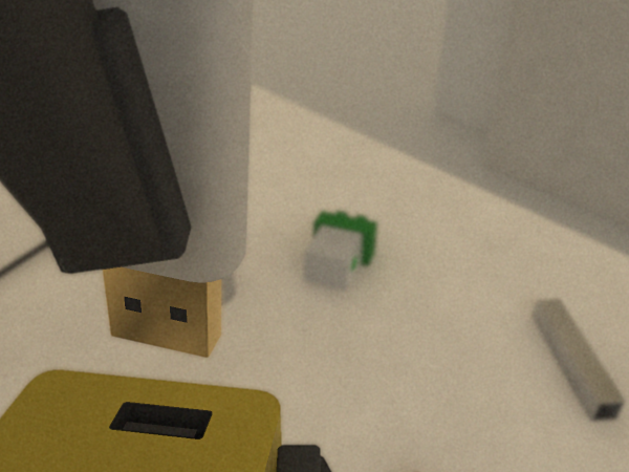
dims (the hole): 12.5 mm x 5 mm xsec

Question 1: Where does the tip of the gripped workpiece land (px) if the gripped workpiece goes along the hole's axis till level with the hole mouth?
(180, 427)
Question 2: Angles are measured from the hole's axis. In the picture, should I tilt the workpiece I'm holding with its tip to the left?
No
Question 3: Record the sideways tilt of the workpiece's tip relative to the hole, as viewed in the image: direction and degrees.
Left, 3.6°
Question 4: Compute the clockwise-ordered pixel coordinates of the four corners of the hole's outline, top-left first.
(123, 401), (213, 410), (202, 440), (107, 429)
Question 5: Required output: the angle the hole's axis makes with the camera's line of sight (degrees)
45.7°
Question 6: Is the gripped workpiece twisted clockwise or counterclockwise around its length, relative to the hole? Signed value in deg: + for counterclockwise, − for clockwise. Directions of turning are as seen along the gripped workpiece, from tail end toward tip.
-4.5
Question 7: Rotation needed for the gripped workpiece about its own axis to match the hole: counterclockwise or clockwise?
Counterclockwise
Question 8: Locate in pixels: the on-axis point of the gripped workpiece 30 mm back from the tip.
(151, 83)
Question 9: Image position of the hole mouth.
(161, 419)
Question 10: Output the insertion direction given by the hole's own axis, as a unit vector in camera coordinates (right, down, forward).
[-0.01, 0.87, 0.50]
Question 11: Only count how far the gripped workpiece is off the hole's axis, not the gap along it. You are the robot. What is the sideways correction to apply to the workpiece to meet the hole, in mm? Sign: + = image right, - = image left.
-2.2 mm
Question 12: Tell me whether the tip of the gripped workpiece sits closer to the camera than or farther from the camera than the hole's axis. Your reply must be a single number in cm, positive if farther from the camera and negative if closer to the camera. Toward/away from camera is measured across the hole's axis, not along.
-0.21
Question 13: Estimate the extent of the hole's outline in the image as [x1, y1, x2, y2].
[107, 401, 213, 440]
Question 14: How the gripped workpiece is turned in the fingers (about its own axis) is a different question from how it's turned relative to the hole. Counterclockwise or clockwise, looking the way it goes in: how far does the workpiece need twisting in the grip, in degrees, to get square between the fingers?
counterclockwise, 15.1 degrees
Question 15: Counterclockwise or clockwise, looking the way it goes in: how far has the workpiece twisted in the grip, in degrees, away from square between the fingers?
clockwise, 15.1 degrees
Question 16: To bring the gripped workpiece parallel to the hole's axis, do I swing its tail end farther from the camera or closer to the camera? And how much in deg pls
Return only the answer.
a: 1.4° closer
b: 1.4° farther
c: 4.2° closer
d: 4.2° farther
d
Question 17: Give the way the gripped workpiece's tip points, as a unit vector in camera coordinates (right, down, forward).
[-0.09, 0.84, 0.54]
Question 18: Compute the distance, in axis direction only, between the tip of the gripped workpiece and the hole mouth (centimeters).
1.48 cm
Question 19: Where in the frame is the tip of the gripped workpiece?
(166, 336)
